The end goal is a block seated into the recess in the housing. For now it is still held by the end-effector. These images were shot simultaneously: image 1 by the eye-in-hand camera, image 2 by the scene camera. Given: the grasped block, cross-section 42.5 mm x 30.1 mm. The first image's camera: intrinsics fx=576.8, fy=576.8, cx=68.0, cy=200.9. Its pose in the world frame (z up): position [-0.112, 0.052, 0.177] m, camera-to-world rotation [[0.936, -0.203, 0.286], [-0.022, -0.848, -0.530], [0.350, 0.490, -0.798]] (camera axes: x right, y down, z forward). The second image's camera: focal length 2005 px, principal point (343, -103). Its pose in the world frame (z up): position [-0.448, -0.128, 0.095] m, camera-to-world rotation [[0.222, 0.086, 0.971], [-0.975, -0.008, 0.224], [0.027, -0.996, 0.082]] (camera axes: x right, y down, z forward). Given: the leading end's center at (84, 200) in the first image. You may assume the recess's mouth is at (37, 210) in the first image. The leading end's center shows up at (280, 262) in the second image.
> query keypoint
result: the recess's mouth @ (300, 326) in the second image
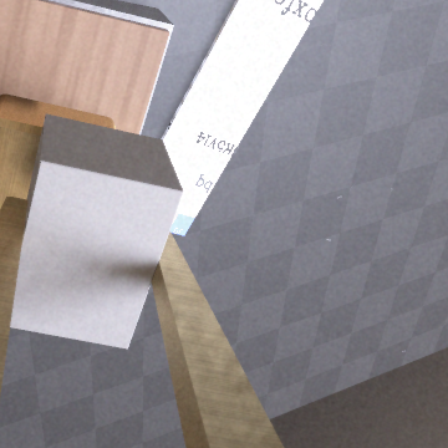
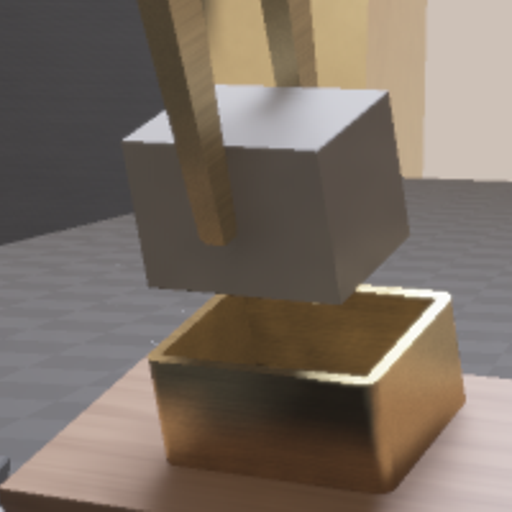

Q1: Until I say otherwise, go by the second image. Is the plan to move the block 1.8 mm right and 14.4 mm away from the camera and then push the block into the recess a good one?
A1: Not yet. That move goes the wrong way. Move the block 1.8 mm right and 14.4 mm toward the camera. Then guide it straight in.
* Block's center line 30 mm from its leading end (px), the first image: (87, 261)
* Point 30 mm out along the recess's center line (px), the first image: (31, 268)
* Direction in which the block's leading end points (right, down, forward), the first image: [0.00, -0.45, 0.89]
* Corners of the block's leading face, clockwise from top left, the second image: (148, 288), (225, 223), (410, 236), (341, 305)
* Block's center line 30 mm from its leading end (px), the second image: (256, 118)
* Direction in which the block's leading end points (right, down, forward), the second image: [0.15, 0.96, 0.24]
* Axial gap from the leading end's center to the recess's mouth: 7.2 mm
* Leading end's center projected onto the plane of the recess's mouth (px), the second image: (285, 295)
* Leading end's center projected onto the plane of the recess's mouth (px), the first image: (83, 189)
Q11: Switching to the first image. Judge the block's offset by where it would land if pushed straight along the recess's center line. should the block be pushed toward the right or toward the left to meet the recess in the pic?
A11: toward the left
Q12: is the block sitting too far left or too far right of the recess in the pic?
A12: too far right
